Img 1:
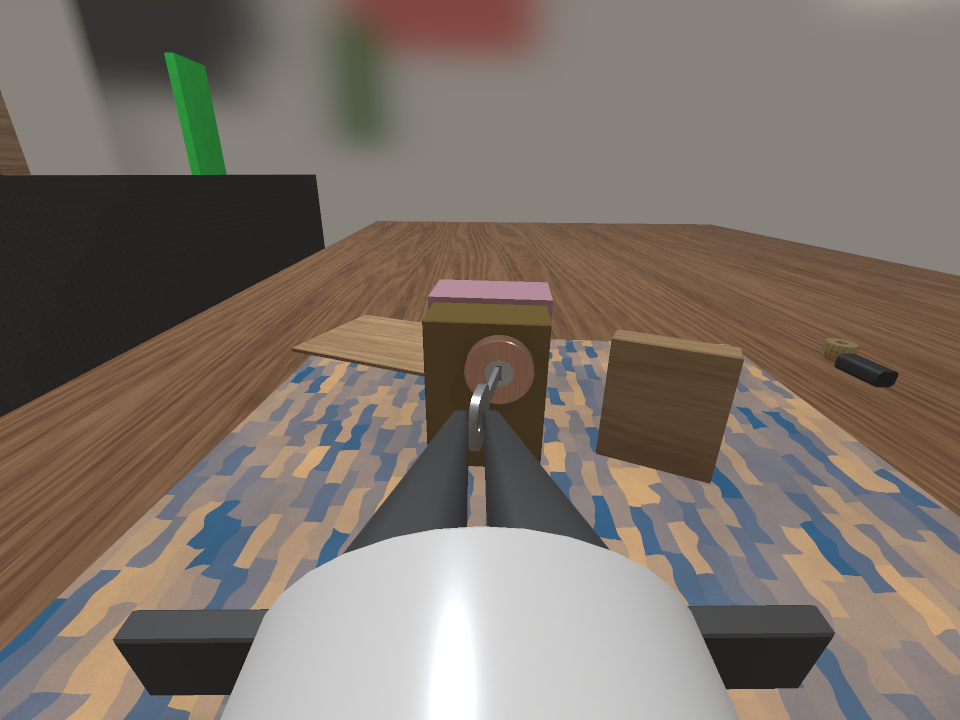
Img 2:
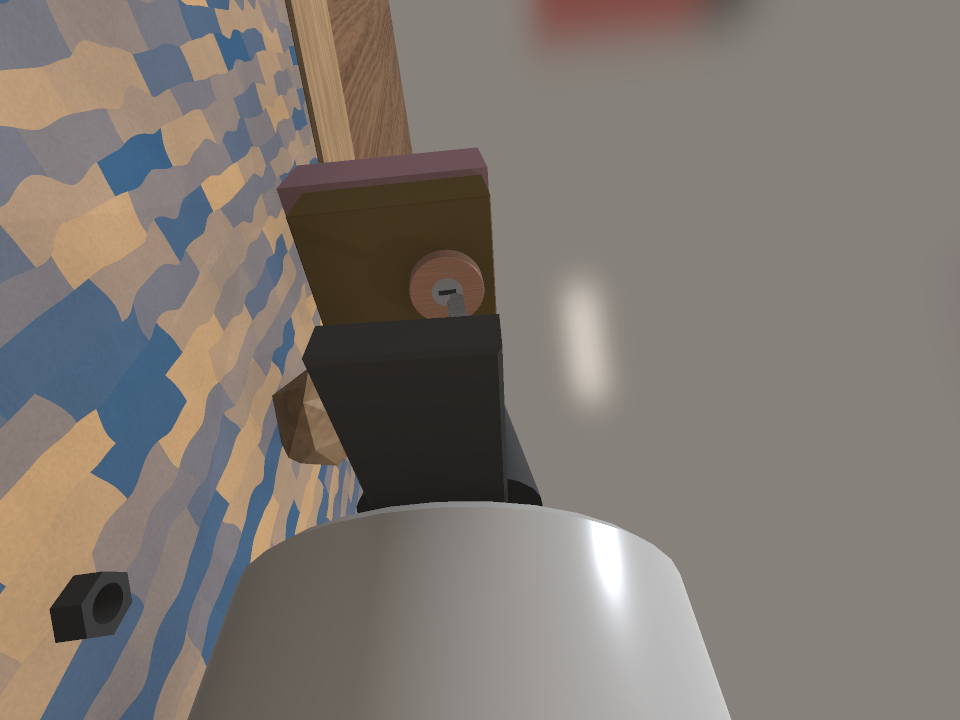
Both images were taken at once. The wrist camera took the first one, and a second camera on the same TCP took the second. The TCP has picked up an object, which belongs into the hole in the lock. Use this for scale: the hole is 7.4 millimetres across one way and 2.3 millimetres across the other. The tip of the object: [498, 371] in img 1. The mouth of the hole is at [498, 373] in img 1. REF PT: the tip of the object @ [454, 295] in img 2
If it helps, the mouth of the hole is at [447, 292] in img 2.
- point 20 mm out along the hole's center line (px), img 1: [497, 394]
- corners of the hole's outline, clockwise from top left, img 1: [496, 365], [501, 366], [501, 381], [496, 381]
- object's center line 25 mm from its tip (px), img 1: [487, 398]
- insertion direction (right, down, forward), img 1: [0.07, -0.39, 0.92]
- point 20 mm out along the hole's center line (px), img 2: [450, 317]
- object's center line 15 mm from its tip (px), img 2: [456, 309]
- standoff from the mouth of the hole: 0.38 cm
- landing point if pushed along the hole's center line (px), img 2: [453, 291]
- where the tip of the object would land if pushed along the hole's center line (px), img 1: [498, 368]

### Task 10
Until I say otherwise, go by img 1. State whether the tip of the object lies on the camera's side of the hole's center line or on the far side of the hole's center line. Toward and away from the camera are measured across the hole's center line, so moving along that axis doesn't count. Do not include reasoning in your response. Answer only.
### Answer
camera's side

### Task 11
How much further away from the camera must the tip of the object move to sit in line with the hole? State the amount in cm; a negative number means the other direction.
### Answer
0.26

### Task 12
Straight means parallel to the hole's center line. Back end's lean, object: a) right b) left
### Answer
b

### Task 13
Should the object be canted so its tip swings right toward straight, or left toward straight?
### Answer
Left

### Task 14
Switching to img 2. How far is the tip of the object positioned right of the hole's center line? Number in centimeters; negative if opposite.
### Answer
0.27

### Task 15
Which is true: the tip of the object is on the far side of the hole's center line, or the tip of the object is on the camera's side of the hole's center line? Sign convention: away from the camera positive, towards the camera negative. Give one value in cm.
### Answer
-0.03
